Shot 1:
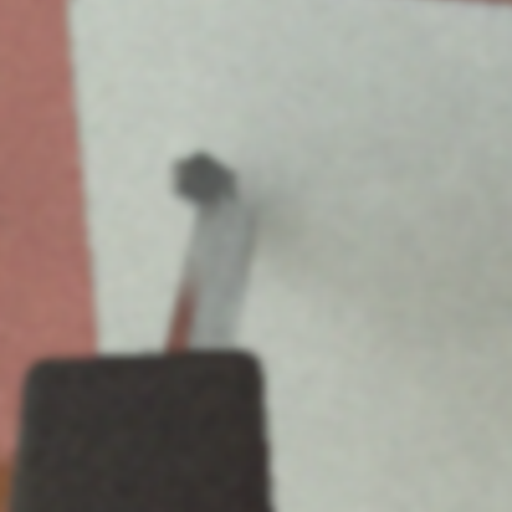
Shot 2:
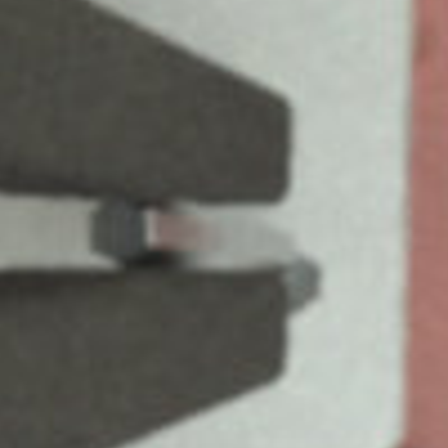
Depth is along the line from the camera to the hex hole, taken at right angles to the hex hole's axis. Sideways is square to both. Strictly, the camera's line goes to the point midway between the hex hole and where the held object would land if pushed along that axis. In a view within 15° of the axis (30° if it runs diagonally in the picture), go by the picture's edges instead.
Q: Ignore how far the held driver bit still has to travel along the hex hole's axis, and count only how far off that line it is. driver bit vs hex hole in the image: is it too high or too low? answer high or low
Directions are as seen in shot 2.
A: high
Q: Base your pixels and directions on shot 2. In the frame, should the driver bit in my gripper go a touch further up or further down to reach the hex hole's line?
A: down
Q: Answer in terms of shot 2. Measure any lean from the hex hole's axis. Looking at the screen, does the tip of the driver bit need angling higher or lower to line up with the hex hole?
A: Higher
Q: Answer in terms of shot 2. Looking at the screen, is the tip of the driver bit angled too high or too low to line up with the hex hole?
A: Too low
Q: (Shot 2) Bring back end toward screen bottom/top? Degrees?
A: Toward screen bottom, 3°
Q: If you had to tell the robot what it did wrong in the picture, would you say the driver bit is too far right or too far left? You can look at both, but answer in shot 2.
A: I'd say it's too far left.
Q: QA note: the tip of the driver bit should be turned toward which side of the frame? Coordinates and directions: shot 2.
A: Left
